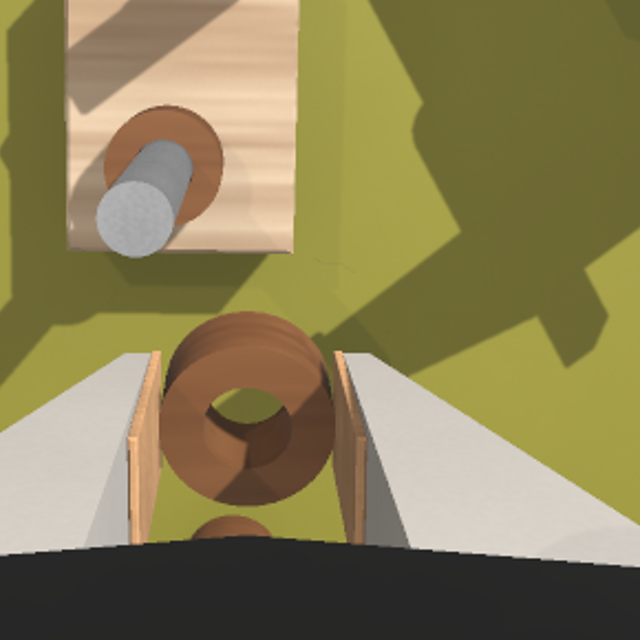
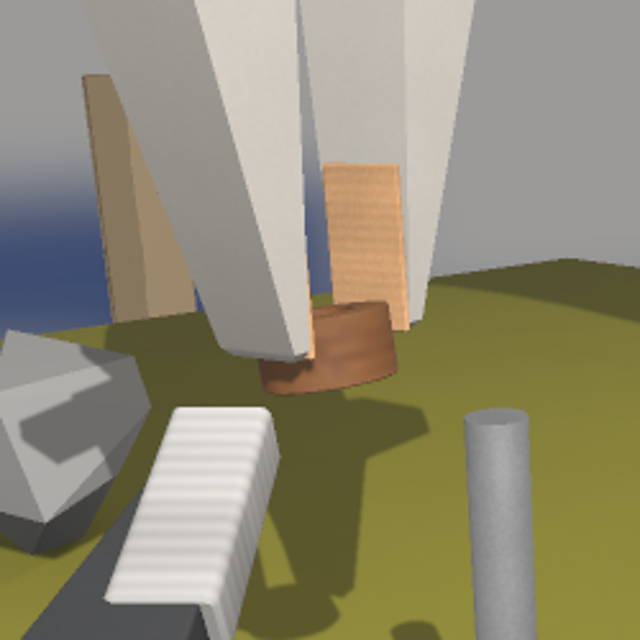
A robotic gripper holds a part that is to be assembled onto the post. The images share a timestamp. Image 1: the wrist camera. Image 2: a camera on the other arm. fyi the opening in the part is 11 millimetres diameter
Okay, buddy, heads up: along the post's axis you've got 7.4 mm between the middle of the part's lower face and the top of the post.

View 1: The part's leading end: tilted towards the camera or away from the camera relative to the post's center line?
Towards

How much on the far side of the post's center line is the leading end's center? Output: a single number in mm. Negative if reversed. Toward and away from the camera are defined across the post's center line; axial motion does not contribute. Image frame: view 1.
+17

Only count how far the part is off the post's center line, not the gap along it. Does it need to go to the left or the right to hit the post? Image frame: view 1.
left

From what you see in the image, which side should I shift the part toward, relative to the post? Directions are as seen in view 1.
The left
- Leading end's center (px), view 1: (247, 386)
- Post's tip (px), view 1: (134, 219)
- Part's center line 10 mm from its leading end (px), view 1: (247, 424)
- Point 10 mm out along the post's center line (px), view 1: (126, 234)
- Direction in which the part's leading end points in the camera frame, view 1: [0.00, -0.26, 0.96]
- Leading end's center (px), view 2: (331, 380)
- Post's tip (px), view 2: (496, 416)
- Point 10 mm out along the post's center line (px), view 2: (493, 356)
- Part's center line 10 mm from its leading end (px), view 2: (321, 318)
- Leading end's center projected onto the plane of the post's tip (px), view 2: (335, 425)
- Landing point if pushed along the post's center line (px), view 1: (247, 367)

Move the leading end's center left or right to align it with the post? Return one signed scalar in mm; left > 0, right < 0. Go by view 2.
-26

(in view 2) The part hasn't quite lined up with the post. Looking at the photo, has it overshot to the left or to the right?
It has overshot to the left.
